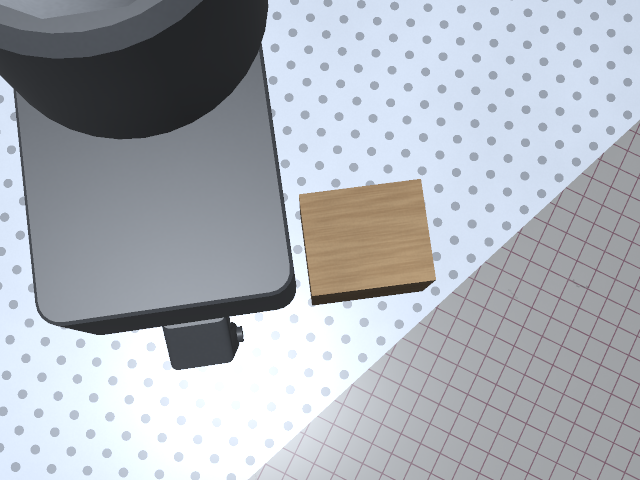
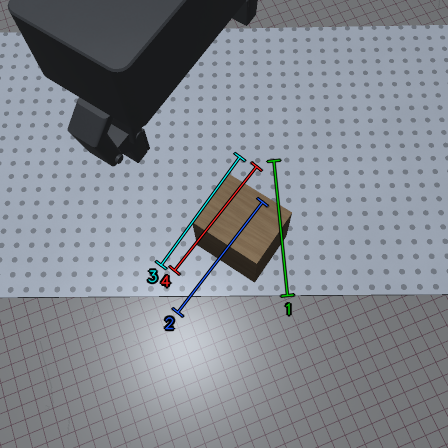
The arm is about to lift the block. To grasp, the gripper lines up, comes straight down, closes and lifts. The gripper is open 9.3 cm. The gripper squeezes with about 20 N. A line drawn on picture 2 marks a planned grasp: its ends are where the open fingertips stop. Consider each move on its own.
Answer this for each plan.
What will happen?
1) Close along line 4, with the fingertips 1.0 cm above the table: It's held firmly, and lifts cleanly.
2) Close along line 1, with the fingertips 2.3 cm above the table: It slips out as the fingers close.
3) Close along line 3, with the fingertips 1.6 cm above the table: A finger catches its edge, and pushes it aside.
